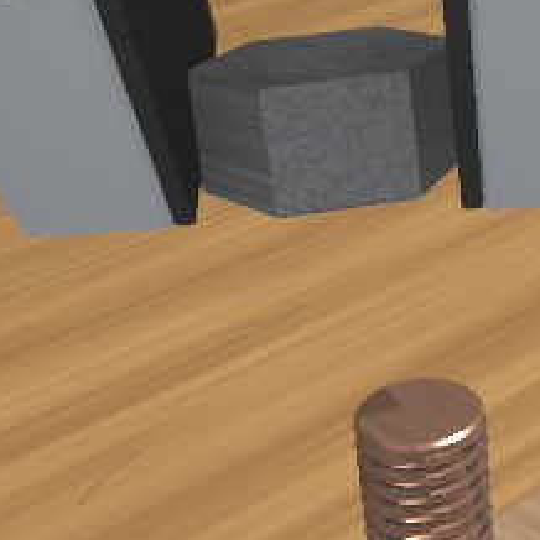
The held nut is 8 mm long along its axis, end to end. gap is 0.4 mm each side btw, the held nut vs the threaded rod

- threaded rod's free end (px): (418, 410)
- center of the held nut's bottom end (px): (339, 175)
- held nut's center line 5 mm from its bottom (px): (330, 105)
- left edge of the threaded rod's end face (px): (354, 417)
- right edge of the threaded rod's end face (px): (483, 402)
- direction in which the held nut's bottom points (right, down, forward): [0.08, 0.95, 0.31]
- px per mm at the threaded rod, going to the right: 13.6
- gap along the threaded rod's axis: 0.0188 m
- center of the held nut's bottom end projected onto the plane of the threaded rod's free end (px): (364, 408)
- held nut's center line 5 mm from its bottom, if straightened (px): (331, 107)

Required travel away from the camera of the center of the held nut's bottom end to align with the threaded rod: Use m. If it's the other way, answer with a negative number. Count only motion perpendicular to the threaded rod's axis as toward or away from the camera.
-0.0012

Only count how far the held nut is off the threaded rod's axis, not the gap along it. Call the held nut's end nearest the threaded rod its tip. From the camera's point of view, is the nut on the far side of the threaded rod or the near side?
The far side

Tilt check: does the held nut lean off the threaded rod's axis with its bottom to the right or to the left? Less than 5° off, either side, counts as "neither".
neither

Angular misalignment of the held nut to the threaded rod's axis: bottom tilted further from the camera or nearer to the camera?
nearer
